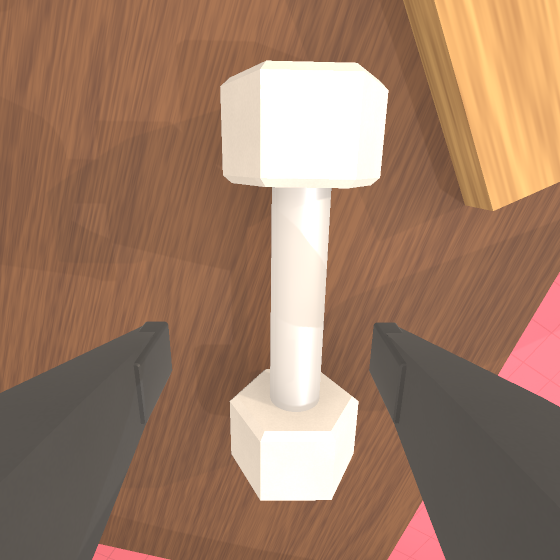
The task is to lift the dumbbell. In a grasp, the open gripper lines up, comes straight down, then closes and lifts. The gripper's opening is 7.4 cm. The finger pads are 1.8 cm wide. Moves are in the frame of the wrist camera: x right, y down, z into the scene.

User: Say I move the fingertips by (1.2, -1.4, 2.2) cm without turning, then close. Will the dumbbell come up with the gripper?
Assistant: No

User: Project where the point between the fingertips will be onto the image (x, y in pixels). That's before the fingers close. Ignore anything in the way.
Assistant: (299, 306)

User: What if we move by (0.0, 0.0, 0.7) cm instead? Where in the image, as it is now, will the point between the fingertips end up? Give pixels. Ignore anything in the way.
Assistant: (271, 344)

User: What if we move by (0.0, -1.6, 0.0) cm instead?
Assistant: (271, 303)

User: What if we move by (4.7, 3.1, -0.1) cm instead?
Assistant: (399, 431)
